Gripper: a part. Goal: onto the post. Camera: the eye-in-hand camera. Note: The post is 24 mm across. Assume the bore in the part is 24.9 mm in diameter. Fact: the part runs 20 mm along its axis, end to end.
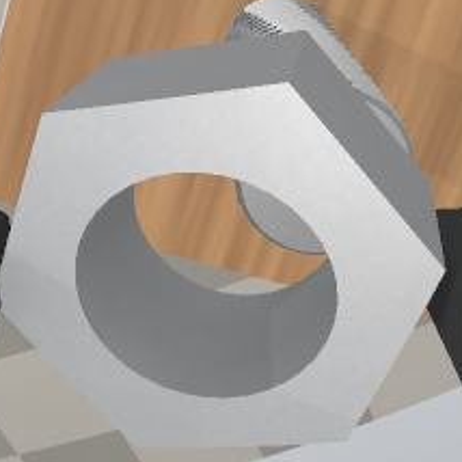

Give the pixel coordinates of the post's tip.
(326, 176)
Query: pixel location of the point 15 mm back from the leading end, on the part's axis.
(213, 266)
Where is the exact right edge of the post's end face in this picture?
(409, 157)
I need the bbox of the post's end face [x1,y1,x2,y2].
[241, 95, 410, 252]
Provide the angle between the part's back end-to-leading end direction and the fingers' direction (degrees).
11
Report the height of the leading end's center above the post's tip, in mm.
7.9
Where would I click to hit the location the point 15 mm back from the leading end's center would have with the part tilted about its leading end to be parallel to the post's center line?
(241, 265)
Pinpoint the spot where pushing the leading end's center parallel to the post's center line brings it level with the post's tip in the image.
(235, 177)
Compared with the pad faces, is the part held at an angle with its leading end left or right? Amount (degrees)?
11 degrees right
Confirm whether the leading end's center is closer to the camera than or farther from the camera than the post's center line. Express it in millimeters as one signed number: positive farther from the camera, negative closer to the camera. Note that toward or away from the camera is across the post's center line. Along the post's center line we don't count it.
-2.6
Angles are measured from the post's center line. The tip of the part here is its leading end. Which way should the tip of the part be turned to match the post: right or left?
Left
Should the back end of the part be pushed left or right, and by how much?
Right, 11°
